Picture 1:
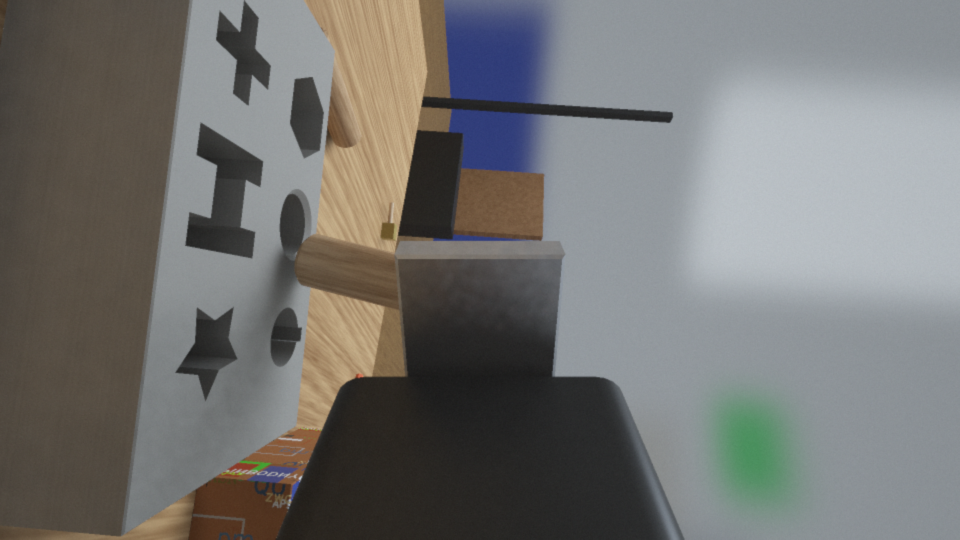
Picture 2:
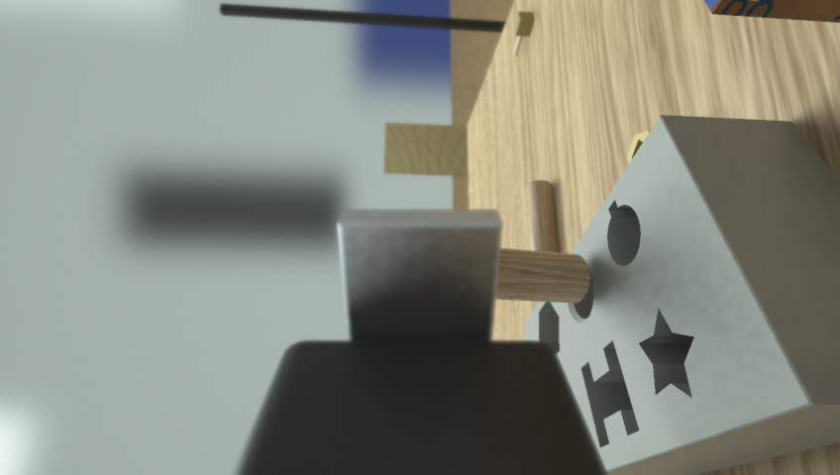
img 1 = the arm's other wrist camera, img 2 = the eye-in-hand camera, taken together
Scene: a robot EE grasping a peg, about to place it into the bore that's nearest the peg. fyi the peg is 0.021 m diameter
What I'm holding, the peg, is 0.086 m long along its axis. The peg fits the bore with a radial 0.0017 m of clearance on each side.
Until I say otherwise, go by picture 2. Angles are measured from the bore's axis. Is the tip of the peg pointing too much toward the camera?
No
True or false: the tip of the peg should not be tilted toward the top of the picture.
False
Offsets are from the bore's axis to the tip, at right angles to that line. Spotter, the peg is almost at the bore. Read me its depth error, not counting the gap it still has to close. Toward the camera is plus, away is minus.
+11.8 mm
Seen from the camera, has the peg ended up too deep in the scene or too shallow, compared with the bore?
Too shallow
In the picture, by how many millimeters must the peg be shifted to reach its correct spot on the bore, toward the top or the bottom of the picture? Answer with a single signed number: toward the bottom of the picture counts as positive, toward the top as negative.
+5.6 mm
